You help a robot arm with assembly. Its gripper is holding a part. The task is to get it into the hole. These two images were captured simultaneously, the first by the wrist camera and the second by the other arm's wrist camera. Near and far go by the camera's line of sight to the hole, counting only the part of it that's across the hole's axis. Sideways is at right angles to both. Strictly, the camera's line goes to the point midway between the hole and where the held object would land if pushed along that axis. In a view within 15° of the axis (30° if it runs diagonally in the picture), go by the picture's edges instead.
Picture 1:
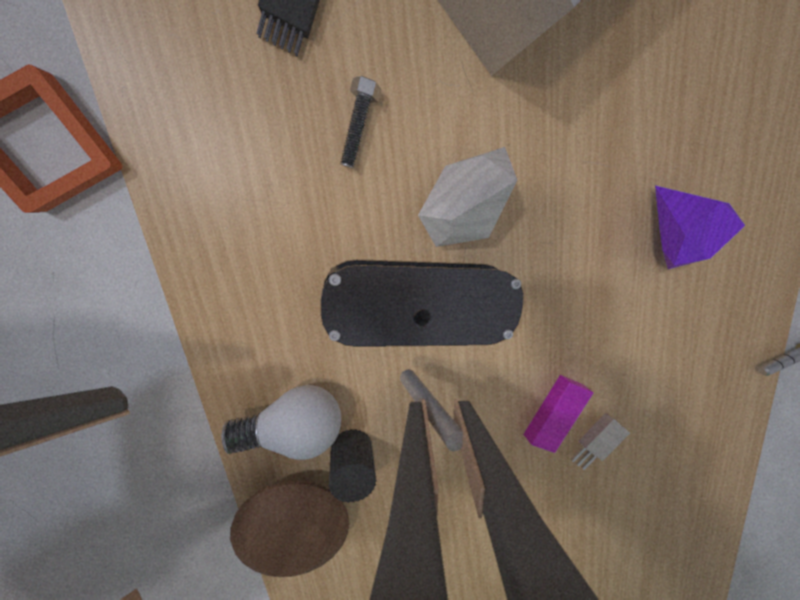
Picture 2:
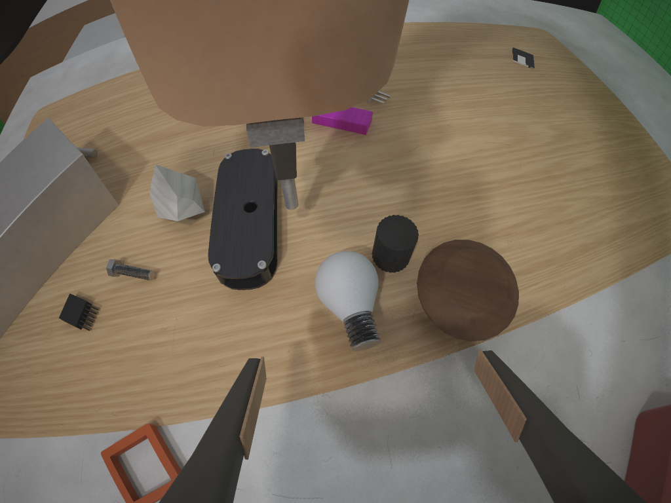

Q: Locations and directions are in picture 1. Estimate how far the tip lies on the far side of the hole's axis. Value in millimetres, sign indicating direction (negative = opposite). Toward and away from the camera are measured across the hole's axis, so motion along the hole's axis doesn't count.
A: 17
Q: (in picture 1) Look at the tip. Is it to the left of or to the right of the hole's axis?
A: Left
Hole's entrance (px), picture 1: [422, 318]
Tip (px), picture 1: [407, 376]
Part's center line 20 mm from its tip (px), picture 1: [426, 402]
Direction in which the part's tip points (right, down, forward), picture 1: [-0.33, -0.24, 0.91]
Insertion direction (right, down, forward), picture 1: [-0.17, -0.27, 0.95]
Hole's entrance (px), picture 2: [250, 206]
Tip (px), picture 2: [292, 205]
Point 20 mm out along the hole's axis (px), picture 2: [243, 182]
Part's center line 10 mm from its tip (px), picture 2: [289, 190]
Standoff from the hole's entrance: 7 mm
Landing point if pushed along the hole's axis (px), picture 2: [293, 212]
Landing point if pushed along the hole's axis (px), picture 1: [404, 369]
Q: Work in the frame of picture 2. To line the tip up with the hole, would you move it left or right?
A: Left
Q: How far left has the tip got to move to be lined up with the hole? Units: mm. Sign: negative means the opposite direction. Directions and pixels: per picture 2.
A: 21
